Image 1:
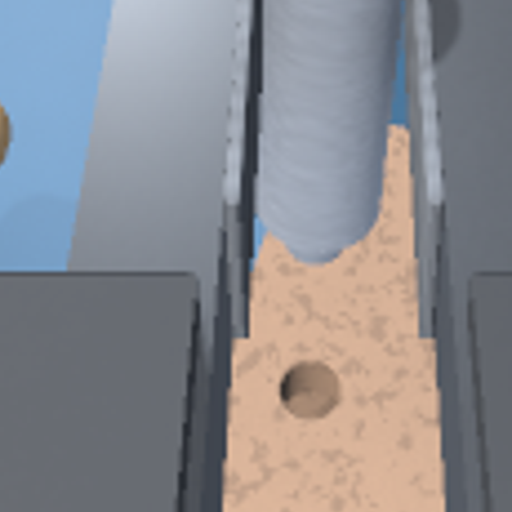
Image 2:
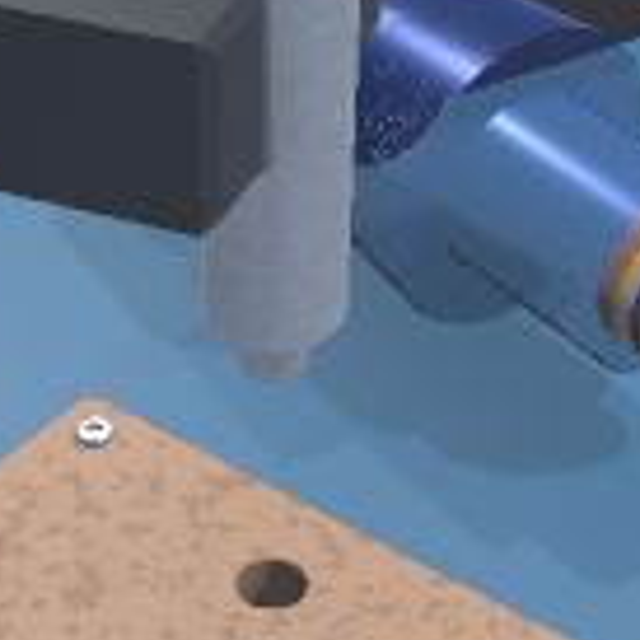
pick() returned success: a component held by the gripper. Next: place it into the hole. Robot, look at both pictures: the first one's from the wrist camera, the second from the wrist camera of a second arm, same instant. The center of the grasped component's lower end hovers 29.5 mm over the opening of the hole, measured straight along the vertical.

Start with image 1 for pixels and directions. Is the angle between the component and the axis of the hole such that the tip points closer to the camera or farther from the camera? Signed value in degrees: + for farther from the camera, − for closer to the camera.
-1.4
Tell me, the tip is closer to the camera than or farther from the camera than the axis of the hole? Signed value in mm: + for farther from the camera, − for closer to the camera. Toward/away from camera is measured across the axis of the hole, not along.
0.0
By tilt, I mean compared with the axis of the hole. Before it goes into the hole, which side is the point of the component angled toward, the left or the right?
It's angled toward the left.
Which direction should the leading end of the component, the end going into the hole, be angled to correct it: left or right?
right
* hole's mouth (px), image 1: (310, 388)
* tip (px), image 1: (314, 240)
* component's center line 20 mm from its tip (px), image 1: (324, 116)
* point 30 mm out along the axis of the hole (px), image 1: (315, 237)
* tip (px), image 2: (272, 361)
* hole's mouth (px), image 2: (271, 583)
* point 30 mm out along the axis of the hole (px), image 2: (272, 358)
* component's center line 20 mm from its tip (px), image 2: (275, 196)
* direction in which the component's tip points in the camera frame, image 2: [0.06, 0.72, 0.69]
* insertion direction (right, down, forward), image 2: [0.07, 0.74, 0.67]
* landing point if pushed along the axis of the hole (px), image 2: (272, 582)
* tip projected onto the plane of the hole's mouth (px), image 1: (310, 388)
